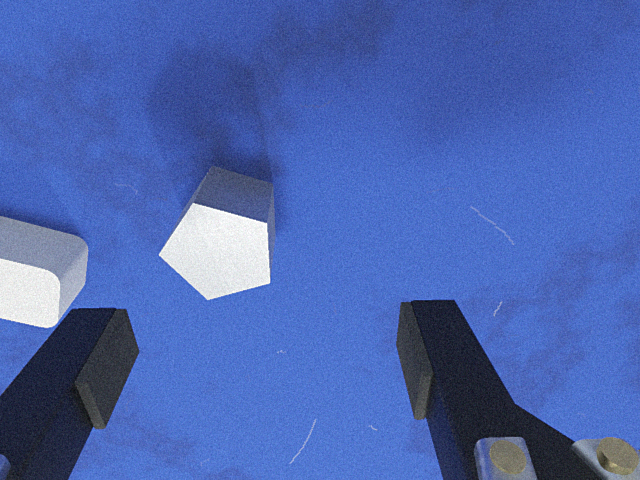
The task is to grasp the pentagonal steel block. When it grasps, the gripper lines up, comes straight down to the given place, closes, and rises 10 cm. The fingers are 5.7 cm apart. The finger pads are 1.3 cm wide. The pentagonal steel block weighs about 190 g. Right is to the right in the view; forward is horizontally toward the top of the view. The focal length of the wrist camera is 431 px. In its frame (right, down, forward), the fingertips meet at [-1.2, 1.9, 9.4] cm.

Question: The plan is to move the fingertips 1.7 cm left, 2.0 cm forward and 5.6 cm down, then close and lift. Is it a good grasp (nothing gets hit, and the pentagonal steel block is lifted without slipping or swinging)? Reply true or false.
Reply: false

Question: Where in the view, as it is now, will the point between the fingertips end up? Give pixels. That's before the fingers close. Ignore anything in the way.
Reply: [219, 149]

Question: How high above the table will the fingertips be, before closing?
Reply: 1.6 cm
